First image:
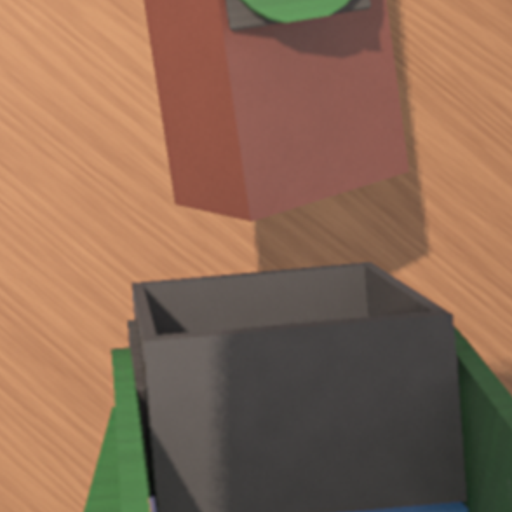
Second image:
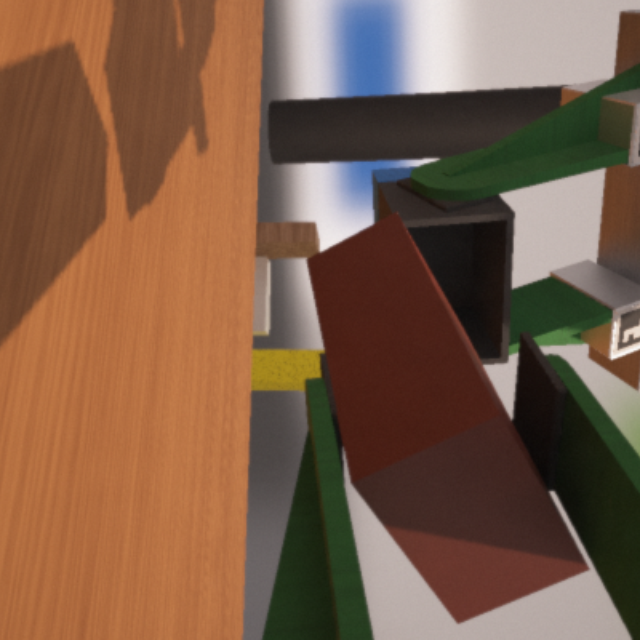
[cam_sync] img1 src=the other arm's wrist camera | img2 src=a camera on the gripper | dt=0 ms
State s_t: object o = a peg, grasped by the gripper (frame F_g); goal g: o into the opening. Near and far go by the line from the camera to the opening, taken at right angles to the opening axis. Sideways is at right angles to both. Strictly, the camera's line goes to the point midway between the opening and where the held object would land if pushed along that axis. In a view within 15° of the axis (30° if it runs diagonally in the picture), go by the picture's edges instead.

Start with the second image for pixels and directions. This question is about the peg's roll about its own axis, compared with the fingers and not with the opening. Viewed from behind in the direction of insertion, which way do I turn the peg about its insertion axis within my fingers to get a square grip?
Clockwise
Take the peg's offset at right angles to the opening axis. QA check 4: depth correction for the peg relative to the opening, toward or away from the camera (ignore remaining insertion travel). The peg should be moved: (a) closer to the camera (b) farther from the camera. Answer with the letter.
b
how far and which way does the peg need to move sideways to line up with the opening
14 mm right
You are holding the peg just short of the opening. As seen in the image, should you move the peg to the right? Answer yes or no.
Yes
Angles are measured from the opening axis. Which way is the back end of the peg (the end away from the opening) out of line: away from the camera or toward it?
Away from the camera
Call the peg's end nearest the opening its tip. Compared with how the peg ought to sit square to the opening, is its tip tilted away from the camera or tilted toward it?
Toward it
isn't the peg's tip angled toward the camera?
yes
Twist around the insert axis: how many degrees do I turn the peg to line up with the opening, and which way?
25.7°, clockwise
